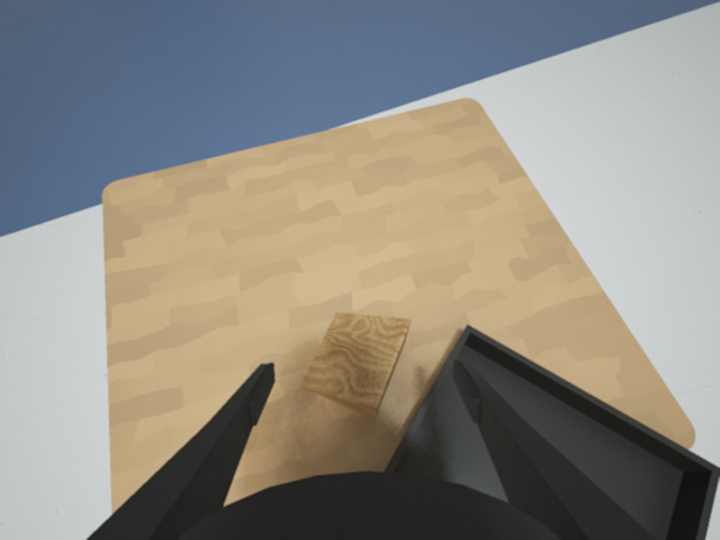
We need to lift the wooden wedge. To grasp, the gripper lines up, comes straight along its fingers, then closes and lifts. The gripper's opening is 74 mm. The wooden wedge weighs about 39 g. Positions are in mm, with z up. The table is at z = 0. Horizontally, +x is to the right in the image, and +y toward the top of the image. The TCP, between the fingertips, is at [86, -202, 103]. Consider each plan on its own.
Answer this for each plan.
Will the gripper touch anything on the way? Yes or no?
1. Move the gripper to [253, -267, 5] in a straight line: Yes
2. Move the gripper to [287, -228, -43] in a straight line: Yes
